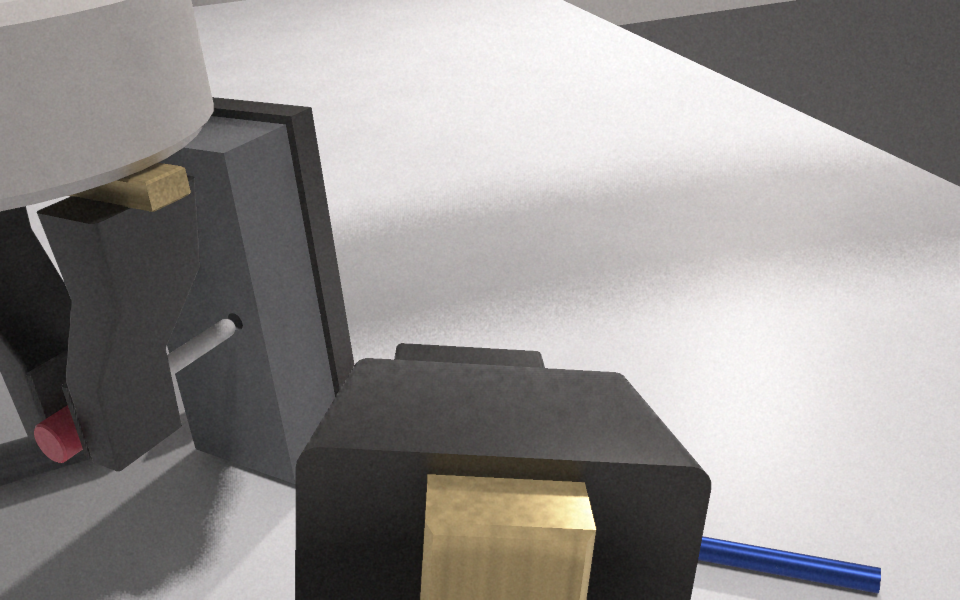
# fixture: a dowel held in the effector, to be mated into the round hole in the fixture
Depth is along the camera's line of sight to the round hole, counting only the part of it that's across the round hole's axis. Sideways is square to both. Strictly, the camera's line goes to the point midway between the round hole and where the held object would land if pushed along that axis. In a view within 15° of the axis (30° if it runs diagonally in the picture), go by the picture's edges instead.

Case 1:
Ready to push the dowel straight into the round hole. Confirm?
Yes. It's lined up and straight, so guide it straight in.
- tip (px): [232, 324]
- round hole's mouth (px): [235, 321]
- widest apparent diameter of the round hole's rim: 20 px
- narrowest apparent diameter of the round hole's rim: 12 px
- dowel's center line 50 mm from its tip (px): [87, 419]
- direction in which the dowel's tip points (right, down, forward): [0.50, -0.44, 0.75]
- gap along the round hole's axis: 1.3 mm
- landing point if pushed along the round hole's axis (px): [235, 321]
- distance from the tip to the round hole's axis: 0.1 mm
